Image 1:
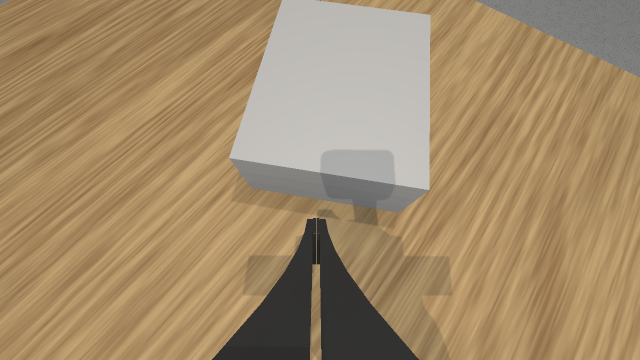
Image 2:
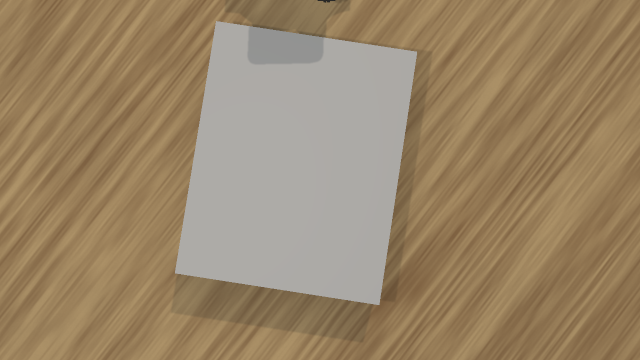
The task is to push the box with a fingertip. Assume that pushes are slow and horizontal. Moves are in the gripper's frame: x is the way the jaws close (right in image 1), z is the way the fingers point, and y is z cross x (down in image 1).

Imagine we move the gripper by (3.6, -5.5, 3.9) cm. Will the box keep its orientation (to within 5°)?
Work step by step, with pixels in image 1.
The push goes from (316, 231) to (371, 129).
In image 1, it goes mostly up.
The center of mass is at (340, 102). Projected to the push's height, it's at (341, 95).
The push's line passes right of the center of mass.
Pushing up, right of the center of mass, turns it counterclockwise.
Answer: No
